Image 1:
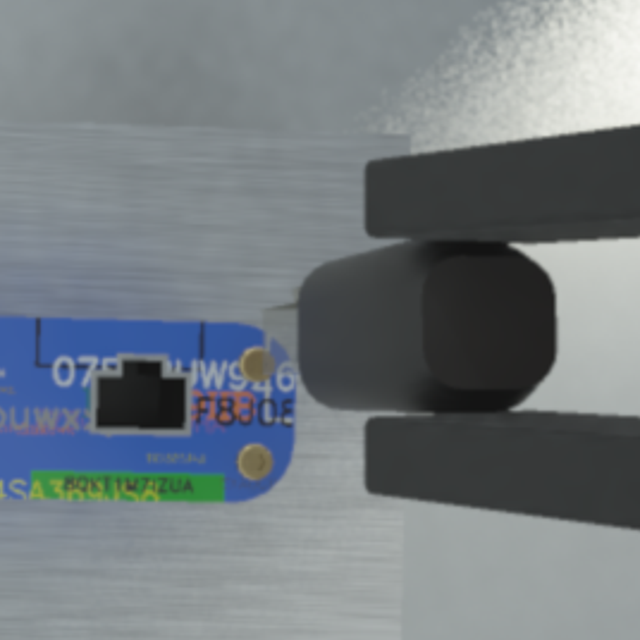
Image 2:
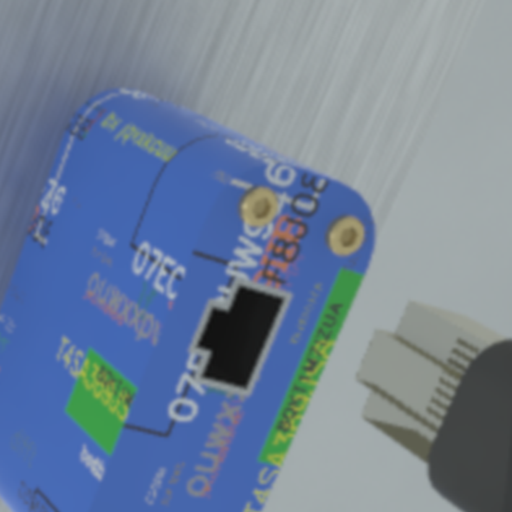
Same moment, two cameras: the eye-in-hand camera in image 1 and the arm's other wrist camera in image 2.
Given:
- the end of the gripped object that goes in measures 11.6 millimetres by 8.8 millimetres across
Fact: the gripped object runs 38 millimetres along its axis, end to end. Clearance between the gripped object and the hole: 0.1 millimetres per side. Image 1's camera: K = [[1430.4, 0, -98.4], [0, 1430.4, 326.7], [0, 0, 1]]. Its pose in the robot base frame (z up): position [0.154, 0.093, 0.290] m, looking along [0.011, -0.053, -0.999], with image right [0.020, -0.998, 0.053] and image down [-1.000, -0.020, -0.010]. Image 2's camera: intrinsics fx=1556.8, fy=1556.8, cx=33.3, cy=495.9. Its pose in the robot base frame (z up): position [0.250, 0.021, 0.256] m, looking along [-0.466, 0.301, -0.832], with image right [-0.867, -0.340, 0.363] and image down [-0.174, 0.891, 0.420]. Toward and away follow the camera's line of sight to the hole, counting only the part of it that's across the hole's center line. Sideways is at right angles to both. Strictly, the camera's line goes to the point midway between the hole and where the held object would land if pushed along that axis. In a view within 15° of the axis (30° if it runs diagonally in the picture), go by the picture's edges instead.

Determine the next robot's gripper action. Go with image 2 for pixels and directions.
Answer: Tilt the gripped object's tail end 2.2° away from the camera, pivoting on its tip. Shift the gripped object 7.2 mm down in the image and 10.3 mm away from the camera. Then slide it straight in.
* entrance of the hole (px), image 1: (141, 402)
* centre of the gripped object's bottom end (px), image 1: (316, 341)
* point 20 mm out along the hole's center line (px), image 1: (178, 410)
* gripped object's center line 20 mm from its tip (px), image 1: (394, 332)
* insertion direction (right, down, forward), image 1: [-0.05, 0.01, 1.00]
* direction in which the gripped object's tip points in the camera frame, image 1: [-0.06, 0.05, 1.00]
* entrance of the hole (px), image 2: (242, 337)
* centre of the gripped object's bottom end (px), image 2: (411, 365)
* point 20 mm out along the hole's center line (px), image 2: (331, 400)
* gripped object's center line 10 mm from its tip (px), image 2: (473, 403)
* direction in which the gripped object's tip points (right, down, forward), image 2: [-0.33, -0.41, 0.85]
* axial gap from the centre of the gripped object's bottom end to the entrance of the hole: 39.2 mm
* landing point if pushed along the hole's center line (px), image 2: (216, 244)
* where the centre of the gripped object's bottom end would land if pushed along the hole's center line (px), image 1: (214, 341)
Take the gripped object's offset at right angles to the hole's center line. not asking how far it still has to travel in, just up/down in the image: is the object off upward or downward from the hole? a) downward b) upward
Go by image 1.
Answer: b
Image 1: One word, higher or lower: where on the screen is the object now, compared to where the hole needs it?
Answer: higher
